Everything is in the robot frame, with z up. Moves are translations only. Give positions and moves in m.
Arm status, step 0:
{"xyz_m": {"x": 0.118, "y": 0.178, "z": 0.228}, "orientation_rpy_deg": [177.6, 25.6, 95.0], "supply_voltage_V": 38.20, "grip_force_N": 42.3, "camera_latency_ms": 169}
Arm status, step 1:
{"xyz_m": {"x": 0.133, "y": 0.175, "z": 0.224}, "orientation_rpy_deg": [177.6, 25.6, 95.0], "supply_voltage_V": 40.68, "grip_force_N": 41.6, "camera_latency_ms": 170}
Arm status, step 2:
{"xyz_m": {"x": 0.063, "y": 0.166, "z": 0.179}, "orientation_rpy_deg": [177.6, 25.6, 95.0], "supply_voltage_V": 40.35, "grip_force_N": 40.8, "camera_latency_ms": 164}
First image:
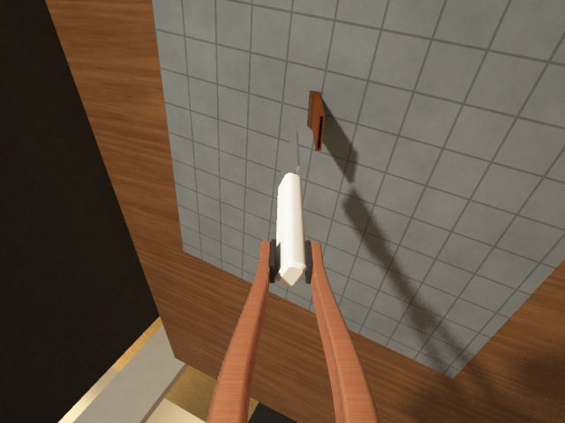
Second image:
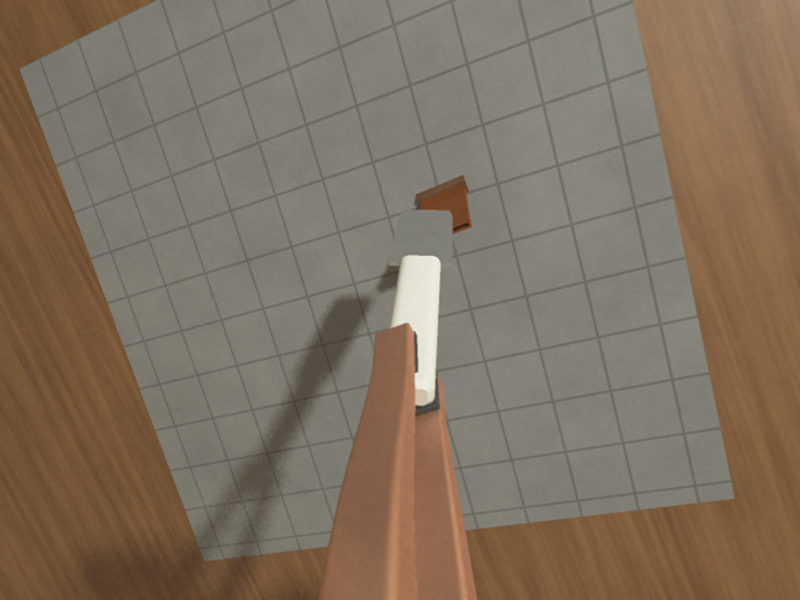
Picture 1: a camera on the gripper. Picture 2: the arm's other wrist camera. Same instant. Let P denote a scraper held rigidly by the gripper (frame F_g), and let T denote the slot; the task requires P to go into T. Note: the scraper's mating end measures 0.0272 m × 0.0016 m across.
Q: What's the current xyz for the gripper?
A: {"x": 0.063, "y": 0.166, "z": 0.179}

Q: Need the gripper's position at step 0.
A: {"x": 0.118, "y": 0.178, "z": 0.228}

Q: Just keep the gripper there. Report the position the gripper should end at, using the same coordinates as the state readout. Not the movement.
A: {"x": 0.063, "y": 0.166, "z": 0.179}
